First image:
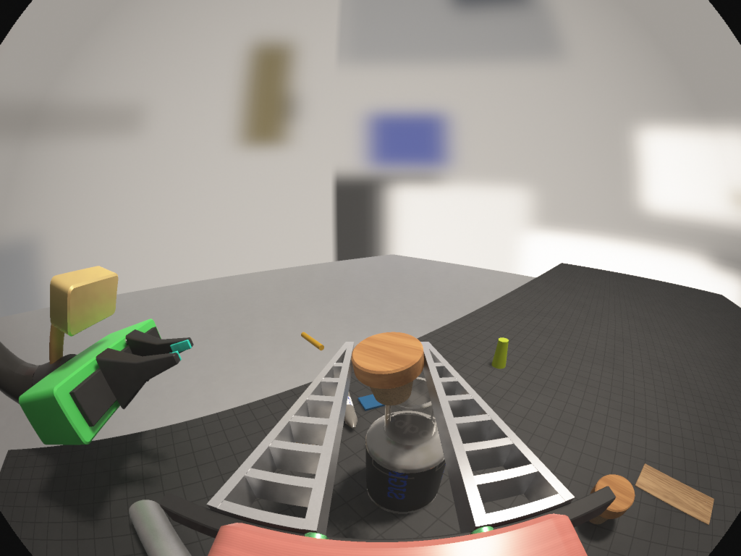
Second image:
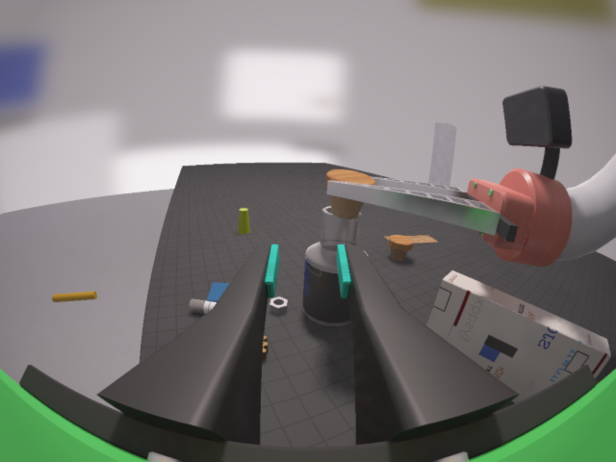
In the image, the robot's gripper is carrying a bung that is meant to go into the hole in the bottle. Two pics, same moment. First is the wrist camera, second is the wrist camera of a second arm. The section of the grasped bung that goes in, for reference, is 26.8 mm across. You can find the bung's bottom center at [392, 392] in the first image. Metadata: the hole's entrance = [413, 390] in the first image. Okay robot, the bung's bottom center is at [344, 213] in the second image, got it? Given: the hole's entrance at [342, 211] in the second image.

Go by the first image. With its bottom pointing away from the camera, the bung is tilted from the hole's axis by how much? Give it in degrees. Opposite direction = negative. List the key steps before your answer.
Bottom at [392, 392]
30 mm back along its center line: [386, 350]
If it were straight, that would be at [394, 346]
The difference has a component of 3.2 px closer to the camera
At about 0.88 px/mm, that's 3.2 / 0.88 = 3.6 mm
Its rear end leans asin(3.6 / 30) = 7° that way, so its bottom points farther from the camera
Answer: +7

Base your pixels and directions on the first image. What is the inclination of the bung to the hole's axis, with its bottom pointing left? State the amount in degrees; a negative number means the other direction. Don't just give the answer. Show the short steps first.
Bottom at [392, 392]
30 mm back along its center line: [386, 350]
If it were straight, that would be at [394, 346]
The difference has a component of 7.1 px left
At about 1.92 px/mm, that's 7.1 / 1.92 = 3.7 mm
Its rear end leans asin(3.7 / 30) = 7° that way, so its bottom points right
Answer: -7

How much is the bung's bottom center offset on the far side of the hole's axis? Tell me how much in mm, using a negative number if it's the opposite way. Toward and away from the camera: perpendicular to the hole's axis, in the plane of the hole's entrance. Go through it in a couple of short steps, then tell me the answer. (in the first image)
The first image: bottom at [392, 392], hole at [413, 390]
The second image: bottom at [344, 213], hole at [342, 211]
Let g be the gap along the axis, d the offset away from the first image's camera, and s the offset to the right in the first image
s ≈ -12.0 mm
In the first image it looks -1.8 mm out along the axis: 0.81 g + 0.59 d + 0.03 s = -1.8
In the second image it looks 2.2 mm across the axis (right is positive): -0.97 d + 0.25 s = 2.2
Solving: g = 2.1 mm, d = -5.4 mm
Answer: -5.4

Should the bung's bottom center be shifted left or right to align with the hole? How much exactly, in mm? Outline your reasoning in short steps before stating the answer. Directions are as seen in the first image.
Bottom at [392, 392], hole at [413, 390]
Gap along the axis ≈ 2.0 mm
Pushed straight in, it lands at [392, 395]
Its miss has a component of 20.5 px left
Scale that way ≈ 1.71 px/mm
Offset = 20.5 / 1.71 = 12.0 mm
Answer: right, 12.0 mm
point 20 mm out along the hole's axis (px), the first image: [415, 362]
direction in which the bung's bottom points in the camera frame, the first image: [0.14, 0.94, 0.31]
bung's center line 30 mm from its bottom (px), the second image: [351, 177]
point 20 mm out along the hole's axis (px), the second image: [344, 187]
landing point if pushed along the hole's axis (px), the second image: [344, 215]

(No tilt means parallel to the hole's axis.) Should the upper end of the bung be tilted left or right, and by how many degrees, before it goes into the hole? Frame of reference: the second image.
Left, 5 degrees

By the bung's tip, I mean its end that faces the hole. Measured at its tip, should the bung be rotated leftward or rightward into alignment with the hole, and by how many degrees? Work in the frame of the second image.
Rightward, 5°
